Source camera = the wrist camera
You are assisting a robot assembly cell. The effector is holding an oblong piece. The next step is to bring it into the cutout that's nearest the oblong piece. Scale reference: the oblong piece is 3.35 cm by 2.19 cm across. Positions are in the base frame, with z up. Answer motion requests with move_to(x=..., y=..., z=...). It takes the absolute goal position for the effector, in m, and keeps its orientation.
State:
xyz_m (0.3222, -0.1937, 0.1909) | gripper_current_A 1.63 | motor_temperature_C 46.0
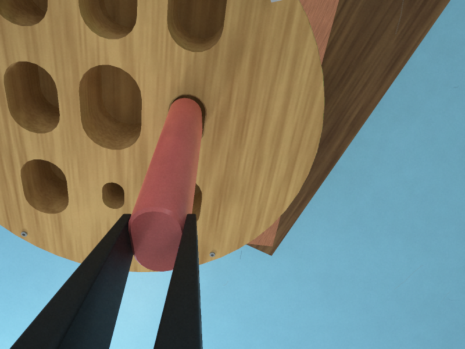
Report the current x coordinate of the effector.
0.3222
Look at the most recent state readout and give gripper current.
1.63 A
